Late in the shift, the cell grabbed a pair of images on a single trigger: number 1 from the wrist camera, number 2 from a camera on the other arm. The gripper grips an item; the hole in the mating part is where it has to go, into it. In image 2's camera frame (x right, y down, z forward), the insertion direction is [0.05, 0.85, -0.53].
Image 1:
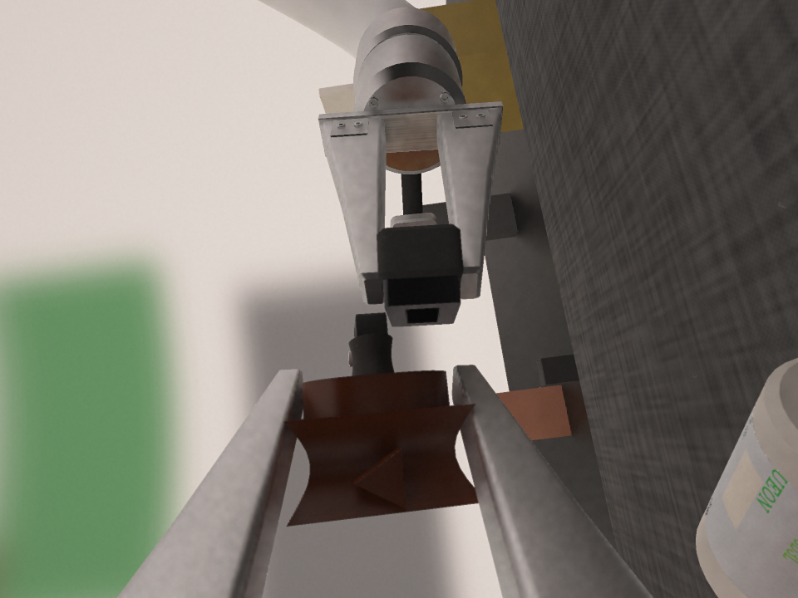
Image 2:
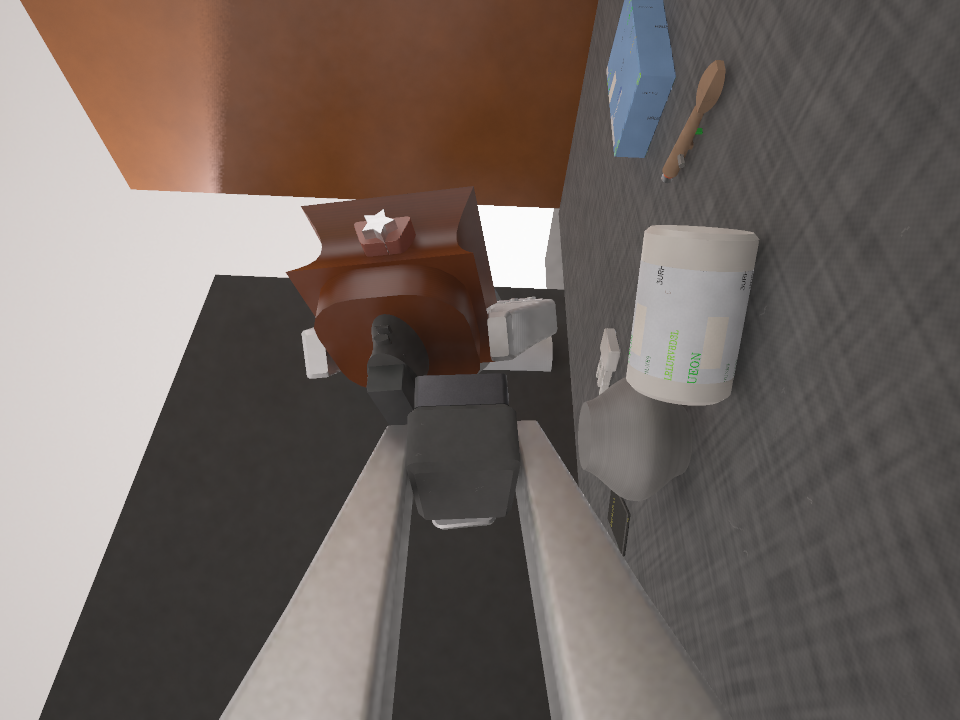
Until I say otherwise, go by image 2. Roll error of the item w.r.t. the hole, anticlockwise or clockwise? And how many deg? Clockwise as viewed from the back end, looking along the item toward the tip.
Clockwise, 9°
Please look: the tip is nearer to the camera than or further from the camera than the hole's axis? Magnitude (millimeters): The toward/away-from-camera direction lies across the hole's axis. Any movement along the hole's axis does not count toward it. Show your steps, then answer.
Image 2: tip at (396, 410), hole at (461, 408)
Image 1: tip at (368, 320), hole at (422, 316)
Let g be the gap along the axis, d the offset away from image 2's camera, and s the offset to the right in image 2
s ≈ -17.3 mm
In image 2 it looks 0.1 mm out along the axis: 0.89 g - 0.45 d - 0.03 s = 0.1
In image 1 it looks 0.4 mm out along the axis: 0.98 g - 0.18 d - 0.01 s = 0.4
Solving: g = 0.6 mm, d = 2.2 mm
So: Further, 2.2 mm
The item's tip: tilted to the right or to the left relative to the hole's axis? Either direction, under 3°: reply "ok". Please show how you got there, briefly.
Tip at (396, 410)
50 mm back along its center line: (408, 267)
If it were straight, that would be at (401, 267)
The difference has a component of 6.8 px to the right
At about 3.22 px/mm, that's 6.8 / 3.22 = 2.1 mm
Its back end leans asin(2.1 / 50) = 2° that way, so its tip points to the left
So: ok
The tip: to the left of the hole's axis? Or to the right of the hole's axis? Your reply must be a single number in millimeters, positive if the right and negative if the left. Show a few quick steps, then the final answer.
Tip at (396, 410), hole at (461, 408)
Gap along the axis ≈ 0.6 mm
Pushed straight in, it lands at (396, 412)
Its miss has a component of 65.4 px to the left
Scale that way ≈ 3.78 px/mm
Offset = 65.4 / 3.78 = 17.3 mm
So: -17.3
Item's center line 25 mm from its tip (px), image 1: (374, 399)
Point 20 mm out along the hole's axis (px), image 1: (426, 378)
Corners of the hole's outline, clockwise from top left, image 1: (405, 309), (439, 307), (437, 321), (408, 323)
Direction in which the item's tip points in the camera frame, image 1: [-0.09, -0.97, 0.23]
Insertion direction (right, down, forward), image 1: [-0.05, -0.97, 0.23]
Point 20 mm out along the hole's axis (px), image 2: (460, 345)
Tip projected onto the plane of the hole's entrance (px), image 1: (368, 318)
